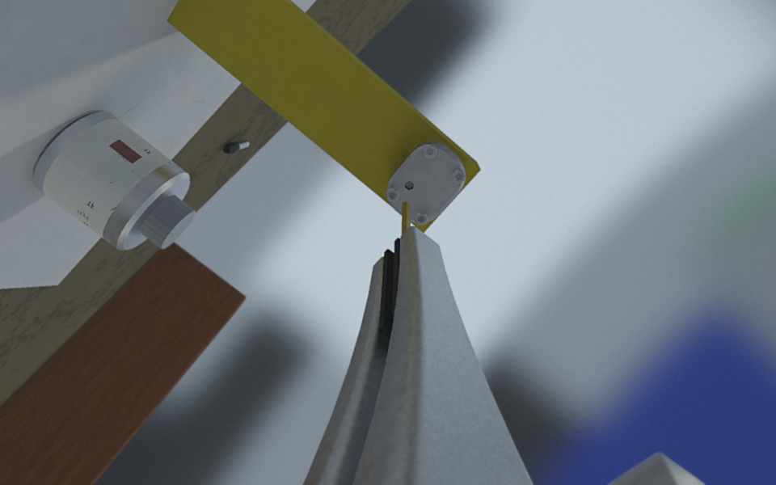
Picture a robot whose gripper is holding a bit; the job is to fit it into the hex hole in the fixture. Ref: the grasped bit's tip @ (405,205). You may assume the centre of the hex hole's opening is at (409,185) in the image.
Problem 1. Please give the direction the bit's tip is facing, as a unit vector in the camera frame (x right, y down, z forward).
[0.02, -0.45, 0.89]

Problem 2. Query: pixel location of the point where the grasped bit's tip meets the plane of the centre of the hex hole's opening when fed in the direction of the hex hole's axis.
(408,192)

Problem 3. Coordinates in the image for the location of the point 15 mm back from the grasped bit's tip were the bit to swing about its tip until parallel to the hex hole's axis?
(403,214)

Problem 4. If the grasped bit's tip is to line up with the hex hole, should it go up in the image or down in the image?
Up

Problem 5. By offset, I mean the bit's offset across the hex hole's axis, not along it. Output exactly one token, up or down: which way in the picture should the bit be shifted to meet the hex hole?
up

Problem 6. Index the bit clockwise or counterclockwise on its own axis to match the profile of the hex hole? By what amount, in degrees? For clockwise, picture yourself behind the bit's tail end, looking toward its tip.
Hard to tell from this view: probably between 17 degrees clockwise and 12 degrees counterclockwise. A closer look or another angle would help.

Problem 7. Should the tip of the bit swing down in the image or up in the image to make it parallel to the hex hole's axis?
Down

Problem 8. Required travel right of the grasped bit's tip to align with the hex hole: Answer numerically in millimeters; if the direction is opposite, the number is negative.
0
